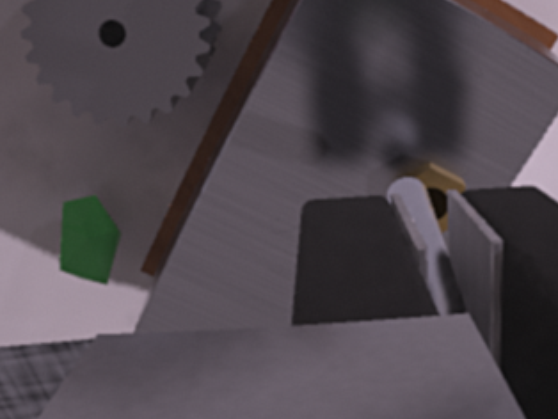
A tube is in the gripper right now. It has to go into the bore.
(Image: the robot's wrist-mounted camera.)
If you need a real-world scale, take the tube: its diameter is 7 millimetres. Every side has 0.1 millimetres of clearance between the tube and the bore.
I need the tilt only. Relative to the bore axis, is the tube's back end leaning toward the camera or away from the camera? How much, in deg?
1 degree away

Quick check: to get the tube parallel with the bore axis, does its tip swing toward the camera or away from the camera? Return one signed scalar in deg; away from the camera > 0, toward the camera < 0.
1

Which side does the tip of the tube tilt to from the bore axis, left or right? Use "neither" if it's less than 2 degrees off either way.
neither

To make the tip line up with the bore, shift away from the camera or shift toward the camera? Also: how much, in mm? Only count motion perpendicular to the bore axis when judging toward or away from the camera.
6.3 mm away

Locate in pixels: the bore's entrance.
(430, 204)

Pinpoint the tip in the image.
(406, 195)

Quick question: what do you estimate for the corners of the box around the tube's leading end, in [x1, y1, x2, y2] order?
[387, 177, 426, 213]

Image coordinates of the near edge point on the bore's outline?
(425, 188)

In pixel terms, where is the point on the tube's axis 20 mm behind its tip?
(423, 254)

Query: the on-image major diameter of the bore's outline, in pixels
39

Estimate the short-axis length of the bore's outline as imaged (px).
34

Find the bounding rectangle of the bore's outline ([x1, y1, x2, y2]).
[411, 187, 449, 222]

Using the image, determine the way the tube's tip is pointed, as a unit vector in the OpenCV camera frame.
[-0.02, -0.45, 0.89]

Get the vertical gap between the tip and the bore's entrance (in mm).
6.4

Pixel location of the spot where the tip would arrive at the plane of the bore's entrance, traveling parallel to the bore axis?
(403, 180)
